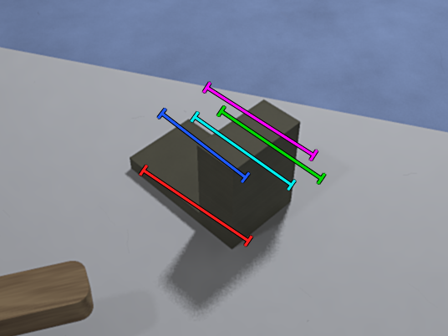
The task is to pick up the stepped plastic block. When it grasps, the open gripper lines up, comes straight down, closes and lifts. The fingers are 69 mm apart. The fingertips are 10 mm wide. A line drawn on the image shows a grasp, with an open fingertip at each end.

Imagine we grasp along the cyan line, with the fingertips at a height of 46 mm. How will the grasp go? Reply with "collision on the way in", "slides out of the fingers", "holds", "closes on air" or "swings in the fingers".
holds
